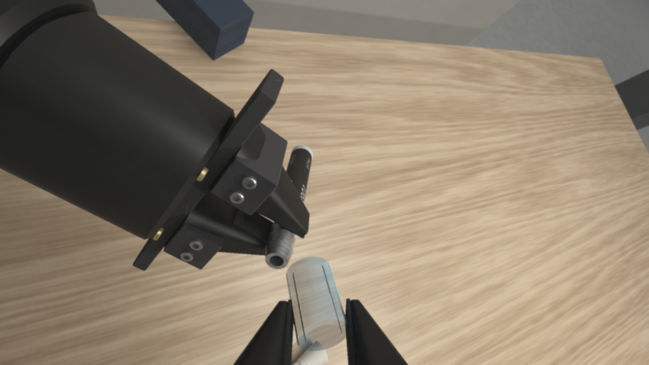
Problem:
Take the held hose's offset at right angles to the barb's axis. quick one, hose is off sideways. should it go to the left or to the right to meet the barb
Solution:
to the left

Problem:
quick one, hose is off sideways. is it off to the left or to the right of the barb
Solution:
to the right

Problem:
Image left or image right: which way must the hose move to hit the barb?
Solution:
Image left

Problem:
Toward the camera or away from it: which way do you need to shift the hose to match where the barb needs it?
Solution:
Away

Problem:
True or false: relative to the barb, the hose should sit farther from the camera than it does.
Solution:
True

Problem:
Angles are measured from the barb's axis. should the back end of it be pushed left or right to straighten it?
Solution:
left

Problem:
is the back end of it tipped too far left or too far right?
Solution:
right
